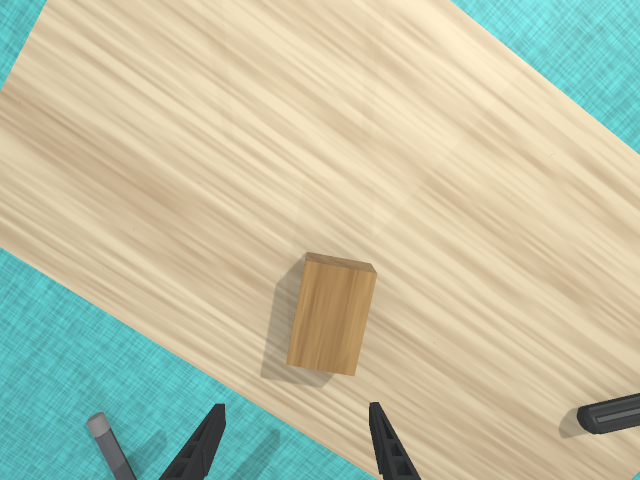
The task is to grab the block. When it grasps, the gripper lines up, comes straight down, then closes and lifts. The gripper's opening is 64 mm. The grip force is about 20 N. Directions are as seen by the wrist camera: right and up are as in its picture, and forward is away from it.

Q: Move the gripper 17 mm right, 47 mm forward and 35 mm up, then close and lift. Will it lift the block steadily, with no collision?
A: Yes.

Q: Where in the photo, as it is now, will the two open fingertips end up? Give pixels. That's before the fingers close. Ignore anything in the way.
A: [277, 314] and [387, 313]

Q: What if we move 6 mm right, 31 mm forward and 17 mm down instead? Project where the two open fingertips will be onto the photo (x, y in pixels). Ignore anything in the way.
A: [252, 416] and [372, 415]

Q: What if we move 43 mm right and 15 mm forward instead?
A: [321, 399] and [451, 398]

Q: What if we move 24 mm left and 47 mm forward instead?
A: [205, 373] and [315, 372]

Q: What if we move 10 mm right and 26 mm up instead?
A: [247, 357] and [390, 355]

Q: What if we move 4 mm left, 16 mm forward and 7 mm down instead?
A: [225, 412] and [355, 410]

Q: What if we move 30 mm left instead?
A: [158, 414] and [302, 413]

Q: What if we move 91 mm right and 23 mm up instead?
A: [429, 361] and [572, 360]

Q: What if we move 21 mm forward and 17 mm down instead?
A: [236, 426] and [363, 425]
